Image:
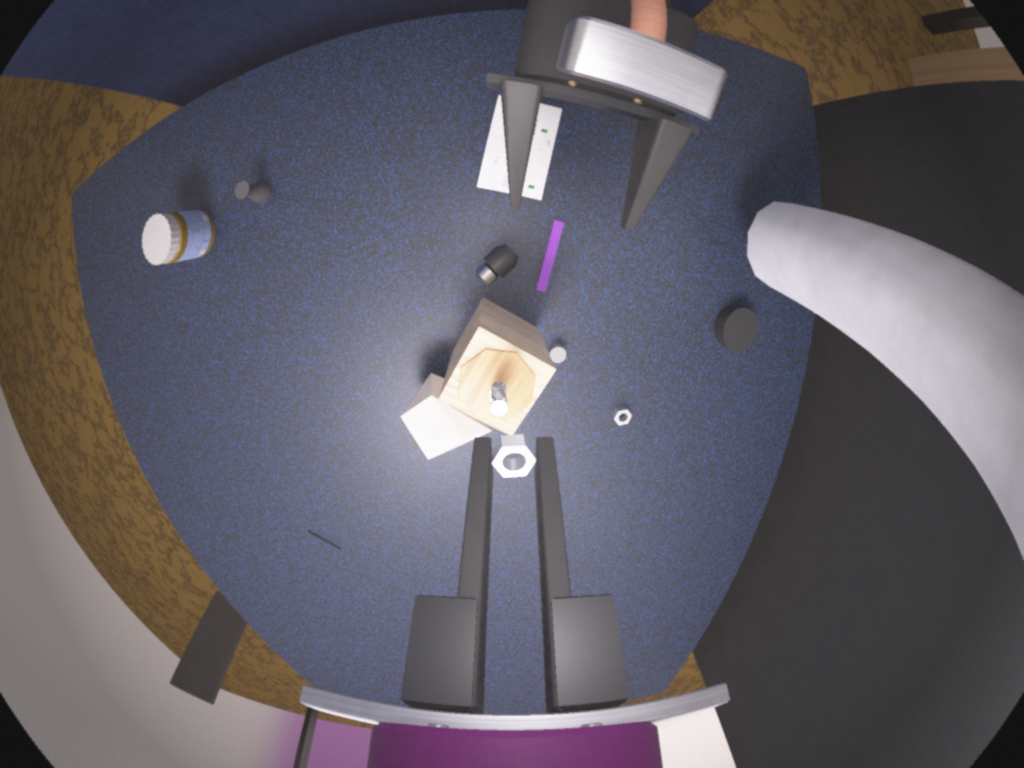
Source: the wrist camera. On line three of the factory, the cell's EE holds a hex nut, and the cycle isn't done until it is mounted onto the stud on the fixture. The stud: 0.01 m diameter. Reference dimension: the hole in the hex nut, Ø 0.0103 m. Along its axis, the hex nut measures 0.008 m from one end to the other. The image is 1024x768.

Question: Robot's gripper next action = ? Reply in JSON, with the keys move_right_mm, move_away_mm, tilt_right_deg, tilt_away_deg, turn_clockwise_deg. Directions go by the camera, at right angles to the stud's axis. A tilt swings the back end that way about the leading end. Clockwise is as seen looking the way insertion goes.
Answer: {"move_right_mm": -5.0, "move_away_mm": 4.3, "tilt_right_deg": -1, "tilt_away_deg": -5, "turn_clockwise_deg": 0}
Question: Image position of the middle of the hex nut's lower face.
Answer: (512, 449)
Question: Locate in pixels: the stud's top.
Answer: (499, 408)
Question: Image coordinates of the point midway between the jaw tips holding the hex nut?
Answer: (513, 456)
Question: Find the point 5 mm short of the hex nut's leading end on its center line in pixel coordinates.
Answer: (513, 456)
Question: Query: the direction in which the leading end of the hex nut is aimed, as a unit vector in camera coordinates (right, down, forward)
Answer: [-0.08, -0.46, 0.88]
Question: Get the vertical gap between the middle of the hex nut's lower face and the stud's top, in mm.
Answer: 49.2 mm
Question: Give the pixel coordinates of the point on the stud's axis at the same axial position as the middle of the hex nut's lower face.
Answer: (501, 458)
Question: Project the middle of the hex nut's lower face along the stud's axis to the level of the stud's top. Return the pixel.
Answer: (507, 400)
